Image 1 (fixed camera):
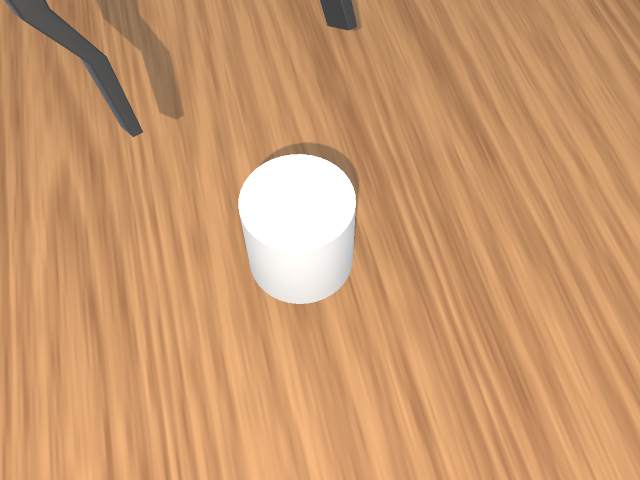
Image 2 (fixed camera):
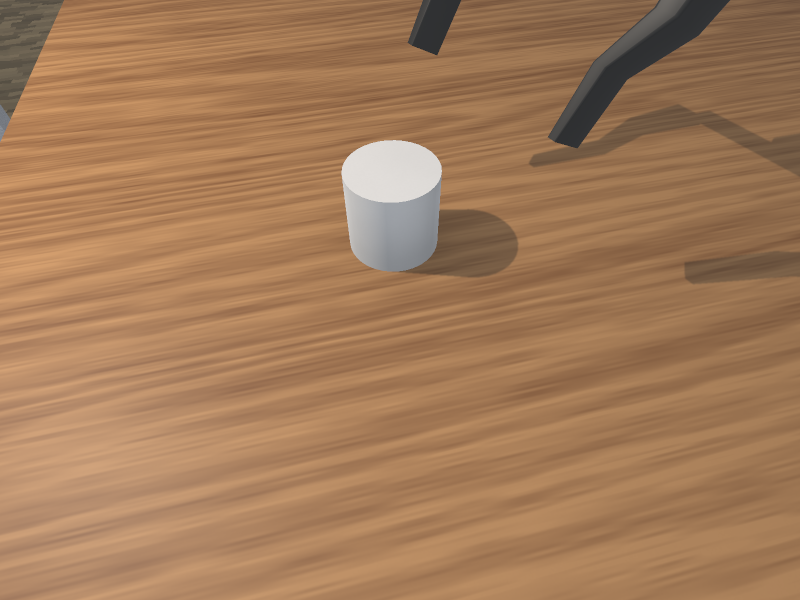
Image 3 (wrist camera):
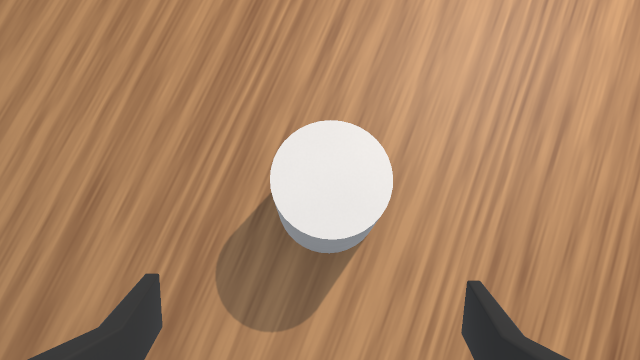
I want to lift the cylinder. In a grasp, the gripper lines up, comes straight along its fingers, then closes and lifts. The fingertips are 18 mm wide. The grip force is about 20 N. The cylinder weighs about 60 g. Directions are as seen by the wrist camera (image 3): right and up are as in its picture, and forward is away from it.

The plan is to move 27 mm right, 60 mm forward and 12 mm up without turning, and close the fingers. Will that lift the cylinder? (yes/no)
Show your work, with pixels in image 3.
Open fingertips: (272, 237) and (487, 242)
Their height above the table: 14 mm
Way in: clear.
The fingers overlap it by 24 mm from their tips.
They meet a corner or a slope.
That's too steep for friction to hold.
Answer: no

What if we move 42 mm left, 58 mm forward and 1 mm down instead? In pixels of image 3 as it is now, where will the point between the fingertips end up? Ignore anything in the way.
(211, 272)

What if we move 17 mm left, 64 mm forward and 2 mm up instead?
(273, 261)
